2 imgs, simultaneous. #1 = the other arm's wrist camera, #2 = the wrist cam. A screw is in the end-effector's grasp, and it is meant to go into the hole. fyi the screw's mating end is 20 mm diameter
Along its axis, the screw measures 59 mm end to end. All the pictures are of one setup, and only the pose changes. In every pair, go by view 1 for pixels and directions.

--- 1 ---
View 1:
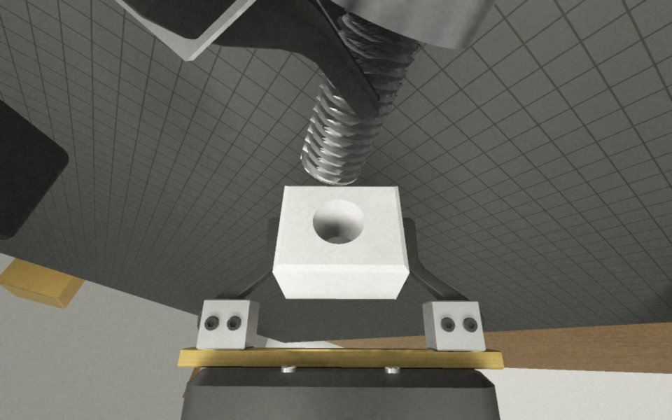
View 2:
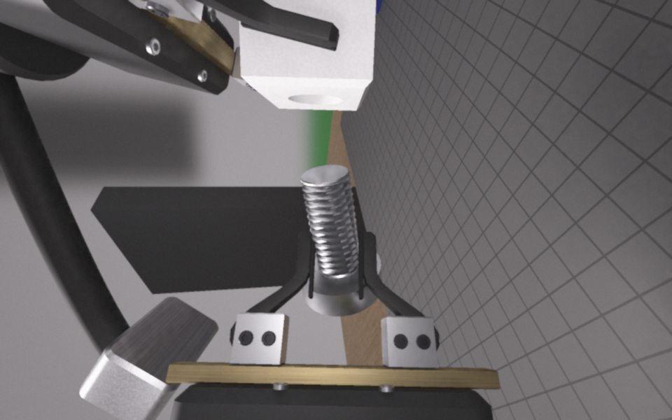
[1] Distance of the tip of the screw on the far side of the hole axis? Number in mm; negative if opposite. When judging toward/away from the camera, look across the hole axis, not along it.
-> 4.3
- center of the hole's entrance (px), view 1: [338, 220]
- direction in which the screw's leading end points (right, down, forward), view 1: [-0.30, 0.65, 0.70]

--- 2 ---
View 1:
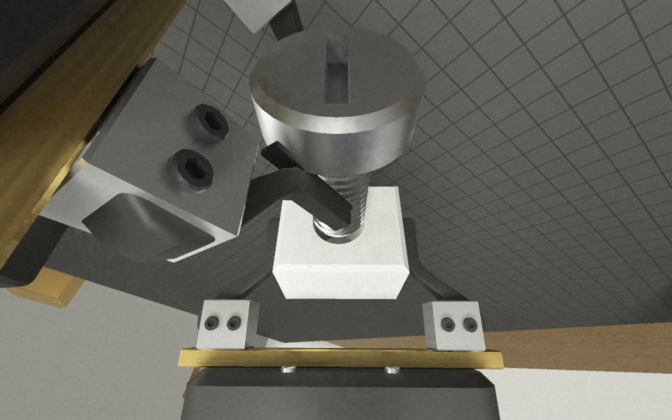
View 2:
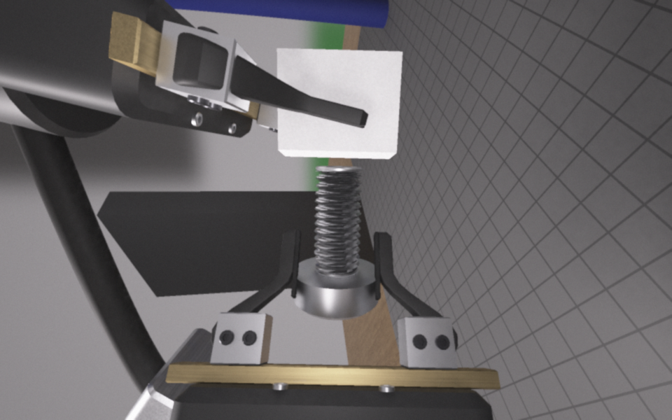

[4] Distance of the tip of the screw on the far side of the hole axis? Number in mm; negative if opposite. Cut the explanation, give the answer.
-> 0.0
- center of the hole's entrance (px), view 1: [338, 220]
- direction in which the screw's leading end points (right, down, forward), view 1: [0.00, 0.56, 0.83]

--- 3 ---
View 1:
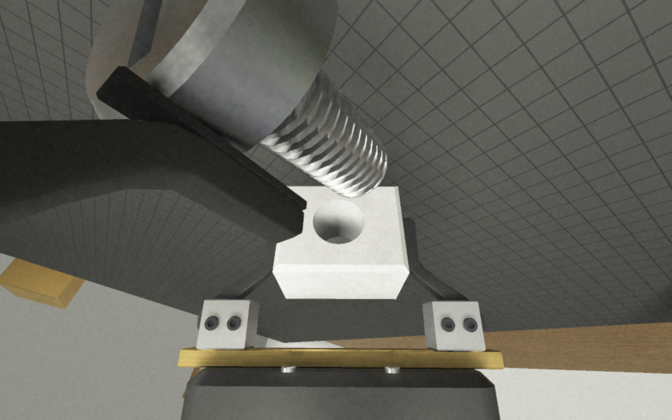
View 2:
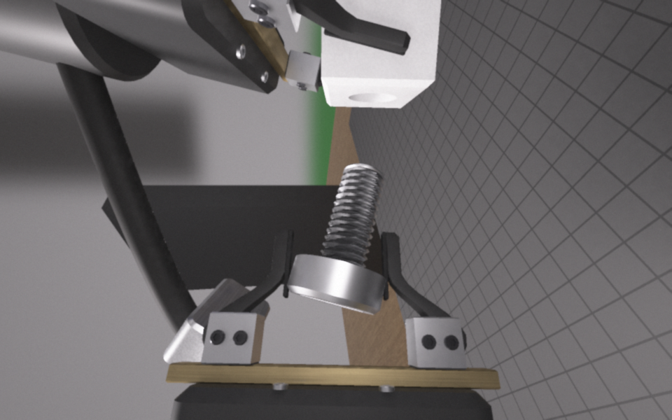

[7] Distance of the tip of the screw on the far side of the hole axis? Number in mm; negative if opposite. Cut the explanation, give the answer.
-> -1.3
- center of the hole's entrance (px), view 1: [338, 220]
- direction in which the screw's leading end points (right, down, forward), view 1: [0.49, 0.28, 0.82]

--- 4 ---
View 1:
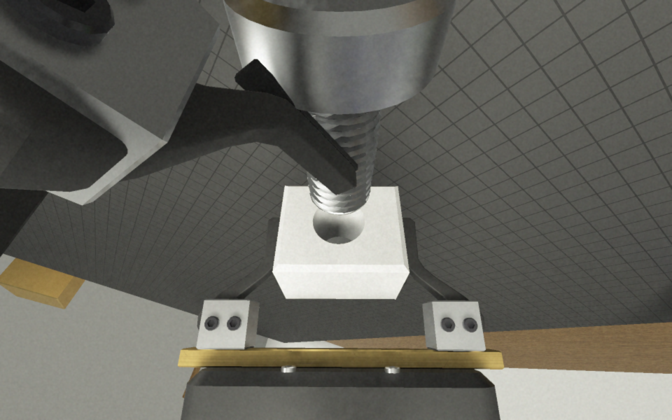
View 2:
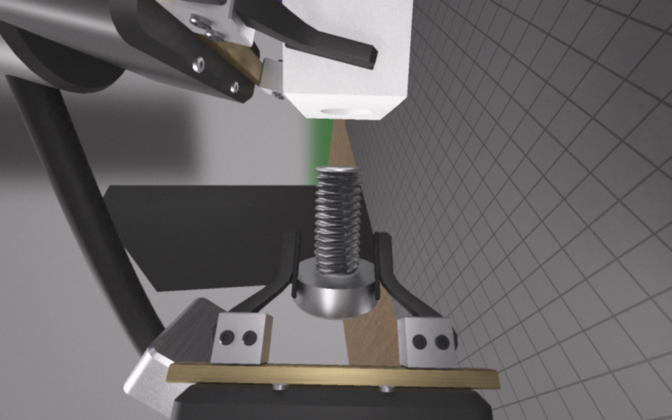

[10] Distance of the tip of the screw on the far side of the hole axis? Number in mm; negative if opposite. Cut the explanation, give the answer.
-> -2.0
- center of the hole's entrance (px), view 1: [338, 220]
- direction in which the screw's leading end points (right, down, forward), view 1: [0.00, 0.56, 0.83]

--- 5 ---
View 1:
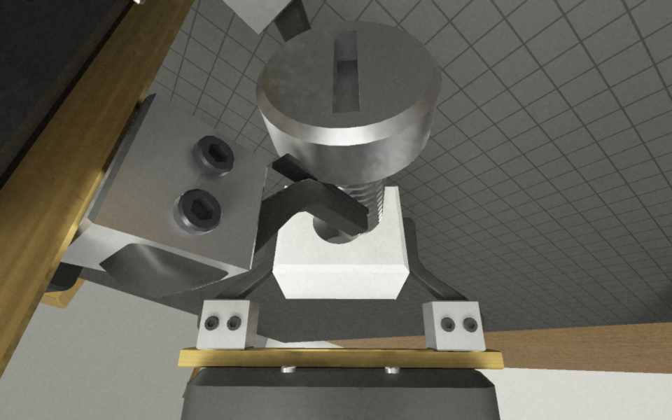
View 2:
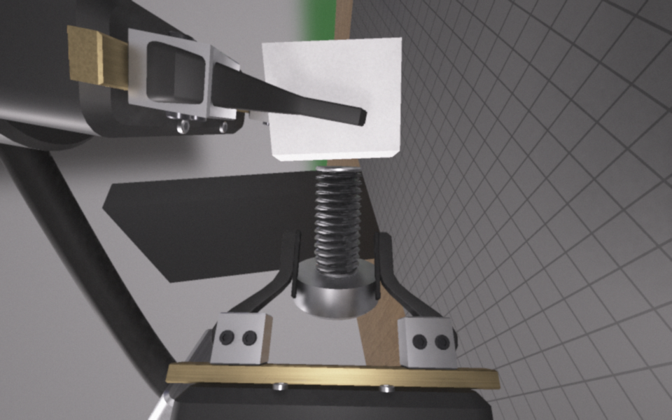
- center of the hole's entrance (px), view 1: [338, 220]
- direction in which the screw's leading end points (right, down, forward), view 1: [0.08, 0.51, 0.86]
